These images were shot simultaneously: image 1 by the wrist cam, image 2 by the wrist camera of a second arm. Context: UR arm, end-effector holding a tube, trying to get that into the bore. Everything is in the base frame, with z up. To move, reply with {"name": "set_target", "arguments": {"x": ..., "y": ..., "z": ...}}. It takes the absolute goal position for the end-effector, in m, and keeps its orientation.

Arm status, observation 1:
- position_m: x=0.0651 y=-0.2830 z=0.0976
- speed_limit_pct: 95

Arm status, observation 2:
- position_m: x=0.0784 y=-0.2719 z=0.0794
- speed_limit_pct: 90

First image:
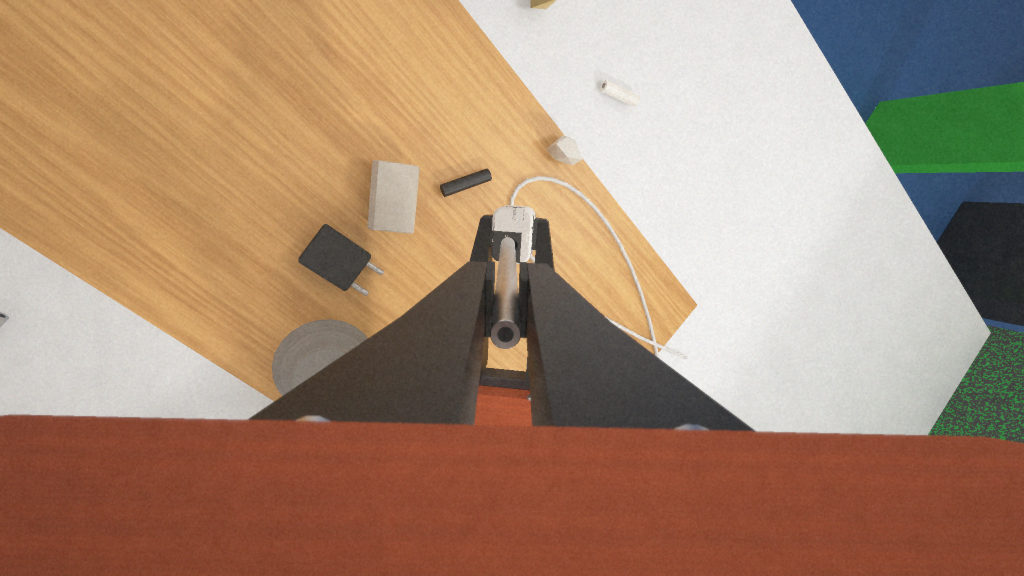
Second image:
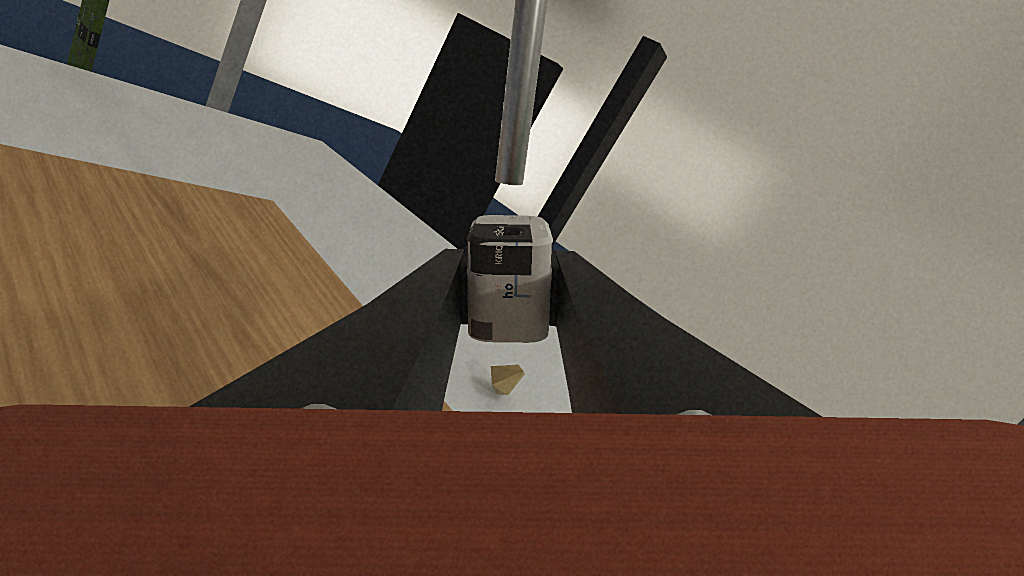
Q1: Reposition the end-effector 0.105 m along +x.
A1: {"name": "set_target", "arguments": {"x": 0.1834, "y": -0.2719, "z": 0.0794}}
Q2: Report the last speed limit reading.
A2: 90%
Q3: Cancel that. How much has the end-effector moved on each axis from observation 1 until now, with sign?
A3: x=0.0133 y=0.0111 z=-0.0182
